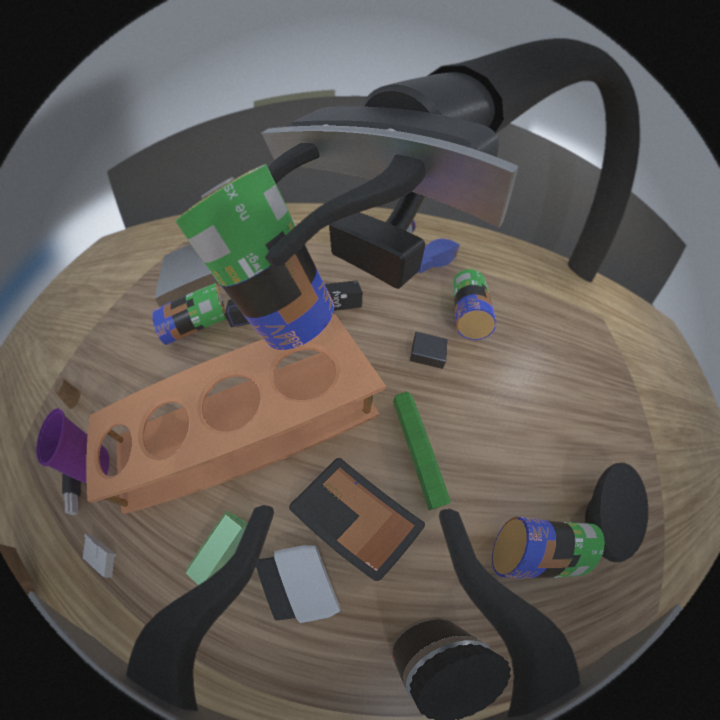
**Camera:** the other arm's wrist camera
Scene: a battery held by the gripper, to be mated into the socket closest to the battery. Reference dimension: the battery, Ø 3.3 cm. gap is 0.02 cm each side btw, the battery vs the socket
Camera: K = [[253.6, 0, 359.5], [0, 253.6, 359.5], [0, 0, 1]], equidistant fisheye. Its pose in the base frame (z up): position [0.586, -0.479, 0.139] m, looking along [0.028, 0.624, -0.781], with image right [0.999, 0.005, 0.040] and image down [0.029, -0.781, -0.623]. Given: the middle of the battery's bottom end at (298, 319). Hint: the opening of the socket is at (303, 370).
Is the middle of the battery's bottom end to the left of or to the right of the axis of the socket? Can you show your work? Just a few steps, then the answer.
Bottom at (298, 319), socket at (303, 370)
Gap along the axis ≈ 33.1 mm
Pushed straight in, it lands at (307, 367)
Its miss has a component of 4.0 px to the right
Scale that way ≈ 1.92 px/mm
Offset = 4.0 / 1.92 = 2.1 mm
Answer: Right

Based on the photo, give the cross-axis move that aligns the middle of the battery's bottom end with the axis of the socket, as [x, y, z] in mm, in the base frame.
[-1.6, -2.0, 0.0]

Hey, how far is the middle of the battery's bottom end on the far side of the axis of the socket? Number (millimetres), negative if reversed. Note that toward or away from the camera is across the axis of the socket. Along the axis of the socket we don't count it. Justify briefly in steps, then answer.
Bottom at (298, 319), socket at (303, 370)
Gap along the axis ≈ 33.1 mm
Pushed straight in, it lands at (307, 367)
Its miss has a component of 2.2 px further from the camera
Scale that way ≈ 1.54 px/mm
Offset = 2.2 / 1.54 = 1.4 mm
Answer: +1.4

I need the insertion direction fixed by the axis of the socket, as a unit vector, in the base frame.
[0.00, 0.00, -1.00]

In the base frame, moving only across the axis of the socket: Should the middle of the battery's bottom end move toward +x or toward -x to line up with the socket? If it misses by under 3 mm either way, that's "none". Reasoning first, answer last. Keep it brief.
Move to the right ≈ -2.1 mm, along [0.95, 0.30, 0.00]
Move further from the camera ≈ -1.4 mm, along [-0.30, 0.95, 0.00]
x: -2.1 × 0.95 + -1.4 × -0.3 = -1.6 mm
Answer: none

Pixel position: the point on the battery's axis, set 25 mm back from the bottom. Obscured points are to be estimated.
(268, 273)

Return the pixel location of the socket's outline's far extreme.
(298, 346)

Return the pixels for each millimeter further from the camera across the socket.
1.5

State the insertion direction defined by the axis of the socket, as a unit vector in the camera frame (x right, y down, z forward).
[-0.04, 0.62, 0.78]

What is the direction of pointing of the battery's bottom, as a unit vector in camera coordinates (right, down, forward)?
[0.29, 0.58, 0.76]

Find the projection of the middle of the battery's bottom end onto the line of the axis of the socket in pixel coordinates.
(293, 322)

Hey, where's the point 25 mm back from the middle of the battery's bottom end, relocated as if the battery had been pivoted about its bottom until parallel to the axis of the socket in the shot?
(289, 268)

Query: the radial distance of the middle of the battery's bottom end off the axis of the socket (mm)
2.5
